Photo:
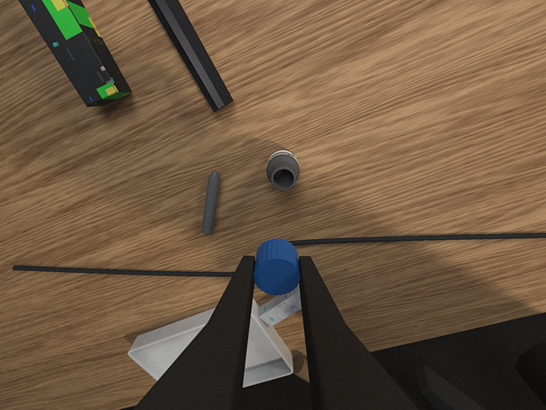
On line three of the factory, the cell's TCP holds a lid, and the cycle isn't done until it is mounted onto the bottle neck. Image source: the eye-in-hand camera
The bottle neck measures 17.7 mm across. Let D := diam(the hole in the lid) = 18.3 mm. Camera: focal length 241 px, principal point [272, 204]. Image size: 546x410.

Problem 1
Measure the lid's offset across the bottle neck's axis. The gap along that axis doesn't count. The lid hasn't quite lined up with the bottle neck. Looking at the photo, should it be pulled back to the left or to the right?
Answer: It should be pulled back to the right.

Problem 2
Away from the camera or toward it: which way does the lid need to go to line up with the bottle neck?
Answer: toward

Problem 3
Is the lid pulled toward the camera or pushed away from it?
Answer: pushed
